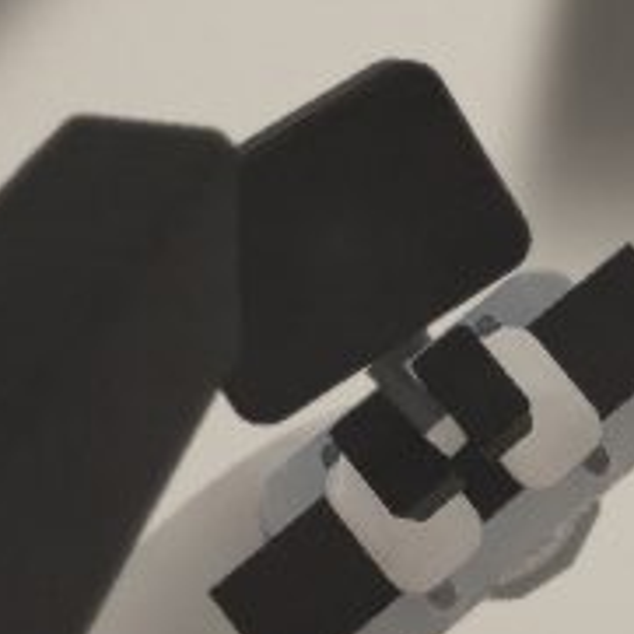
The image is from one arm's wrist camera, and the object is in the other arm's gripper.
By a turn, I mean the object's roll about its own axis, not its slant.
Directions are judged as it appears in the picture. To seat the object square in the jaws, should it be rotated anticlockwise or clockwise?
Clockwise
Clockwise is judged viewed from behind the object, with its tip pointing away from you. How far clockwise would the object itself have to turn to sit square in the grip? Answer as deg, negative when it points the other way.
-4.4
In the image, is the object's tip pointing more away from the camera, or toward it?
Toward
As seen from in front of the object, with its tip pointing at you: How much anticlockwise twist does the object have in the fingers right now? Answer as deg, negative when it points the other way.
4.4
